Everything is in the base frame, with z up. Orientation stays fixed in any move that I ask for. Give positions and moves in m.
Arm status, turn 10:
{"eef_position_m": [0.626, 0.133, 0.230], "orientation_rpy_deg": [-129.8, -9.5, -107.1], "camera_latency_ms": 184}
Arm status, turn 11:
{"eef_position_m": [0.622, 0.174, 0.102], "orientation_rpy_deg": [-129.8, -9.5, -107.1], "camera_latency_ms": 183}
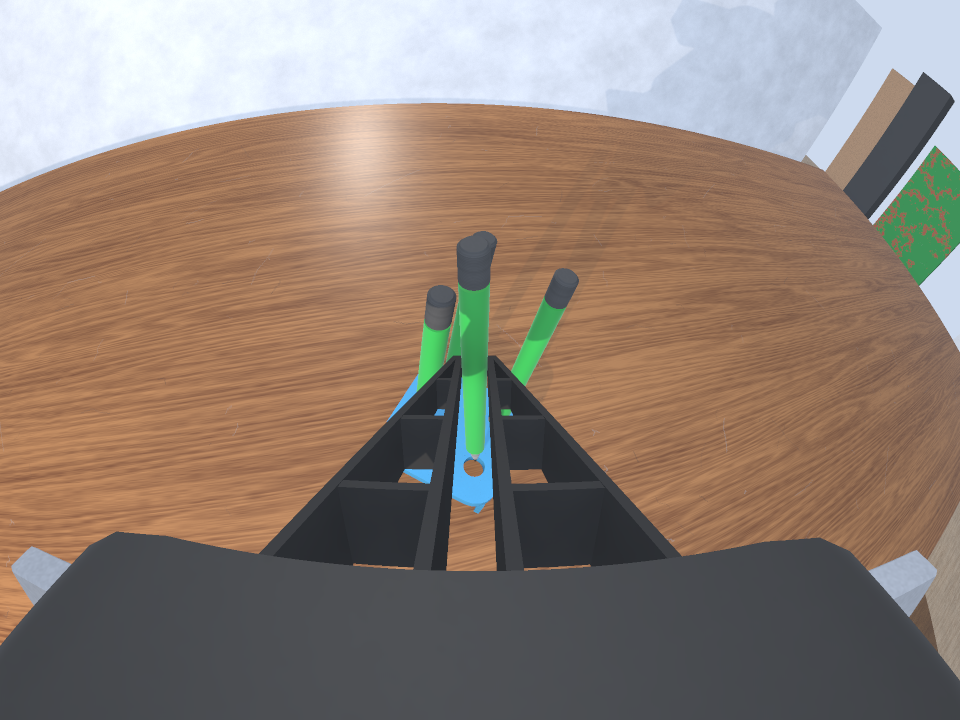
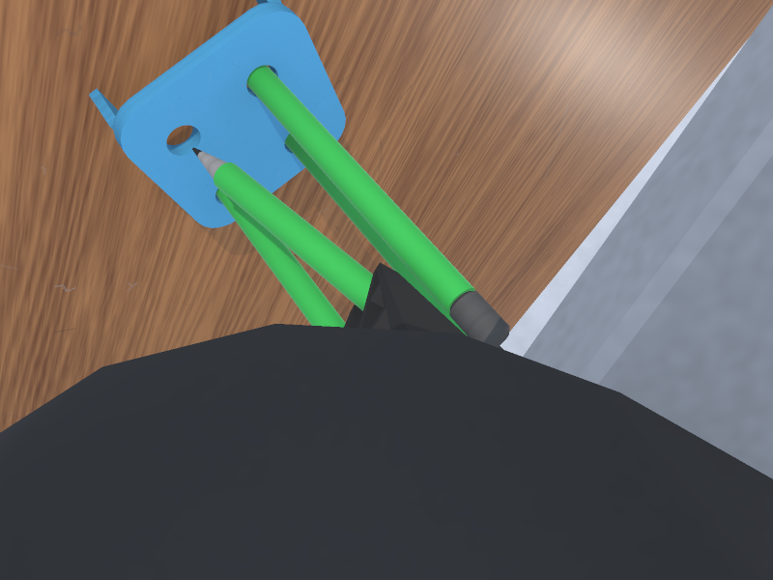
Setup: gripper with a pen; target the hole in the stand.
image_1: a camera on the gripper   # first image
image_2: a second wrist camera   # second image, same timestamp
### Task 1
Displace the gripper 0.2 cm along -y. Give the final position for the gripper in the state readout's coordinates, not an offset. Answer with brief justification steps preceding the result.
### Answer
Now at [0.622, 0.174, 0.102]
Move by [0.000, -0.002, 0.000]
x: 0.622 + 0.000 = 0.622
y: 0.174 - 0.002 = 0.172
z: 0.102 + 0.000 = 0.102
Answer: [0.622, 0.172, 0.102]

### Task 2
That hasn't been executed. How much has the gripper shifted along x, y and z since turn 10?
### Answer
[-0.004, 0.041, -0.128]

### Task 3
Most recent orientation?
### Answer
[-129.8, -9.5, -107.1]
